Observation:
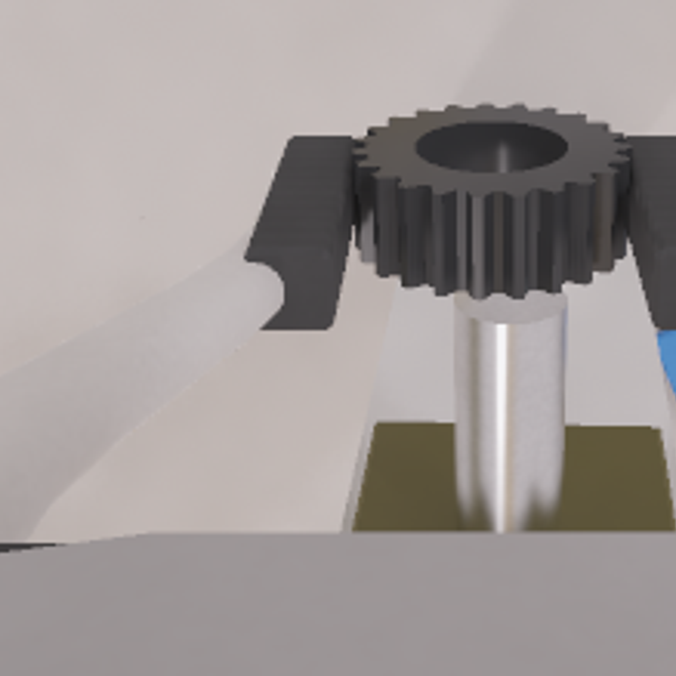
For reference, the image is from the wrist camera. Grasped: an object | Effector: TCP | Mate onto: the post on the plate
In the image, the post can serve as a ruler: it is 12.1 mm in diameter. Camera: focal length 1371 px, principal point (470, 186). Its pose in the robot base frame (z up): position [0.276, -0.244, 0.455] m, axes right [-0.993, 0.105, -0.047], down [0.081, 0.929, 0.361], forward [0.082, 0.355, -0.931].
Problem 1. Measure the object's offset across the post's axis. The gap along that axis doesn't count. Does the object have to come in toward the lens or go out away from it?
out

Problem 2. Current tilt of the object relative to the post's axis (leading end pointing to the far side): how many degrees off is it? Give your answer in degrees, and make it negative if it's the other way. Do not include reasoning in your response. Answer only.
0

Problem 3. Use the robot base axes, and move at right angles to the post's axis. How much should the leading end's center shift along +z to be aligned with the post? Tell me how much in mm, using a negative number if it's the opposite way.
-7

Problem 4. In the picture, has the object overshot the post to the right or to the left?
It has overshot to the left.

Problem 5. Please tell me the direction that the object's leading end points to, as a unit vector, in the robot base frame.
[0.10, 1.00, 0.00]

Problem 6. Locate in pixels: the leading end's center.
(491, 240)

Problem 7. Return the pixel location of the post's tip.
(510, 298)

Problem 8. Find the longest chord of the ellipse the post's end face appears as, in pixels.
114

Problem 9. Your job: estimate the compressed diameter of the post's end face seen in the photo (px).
50

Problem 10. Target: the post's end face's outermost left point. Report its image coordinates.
(453, 298)

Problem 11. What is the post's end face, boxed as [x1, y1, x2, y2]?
[453, 274, 567, 324]

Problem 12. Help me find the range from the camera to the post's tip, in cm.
14.6 cm

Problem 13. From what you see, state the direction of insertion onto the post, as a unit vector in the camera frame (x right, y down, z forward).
[0.00, 0.93, 0.36]

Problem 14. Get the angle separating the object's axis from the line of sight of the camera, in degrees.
66

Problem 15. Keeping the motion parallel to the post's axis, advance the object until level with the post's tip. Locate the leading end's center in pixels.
(491, 330)

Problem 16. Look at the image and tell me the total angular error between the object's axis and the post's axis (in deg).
0
